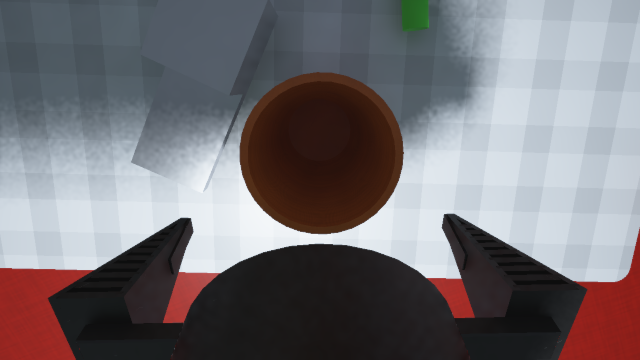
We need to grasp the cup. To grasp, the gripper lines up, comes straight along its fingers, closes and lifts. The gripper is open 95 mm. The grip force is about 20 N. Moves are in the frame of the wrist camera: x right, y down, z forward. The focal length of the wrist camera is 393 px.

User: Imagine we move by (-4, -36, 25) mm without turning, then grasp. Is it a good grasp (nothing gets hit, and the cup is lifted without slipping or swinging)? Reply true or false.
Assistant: true

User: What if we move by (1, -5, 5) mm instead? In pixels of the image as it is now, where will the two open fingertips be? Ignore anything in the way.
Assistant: (198, 211) and (440, 207)

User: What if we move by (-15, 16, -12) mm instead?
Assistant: (137, 273) and (409, 269)

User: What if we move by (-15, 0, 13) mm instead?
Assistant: (165, 221) and (396, 217)

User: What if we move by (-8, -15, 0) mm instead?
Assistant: (171, 185) and (421, 181)
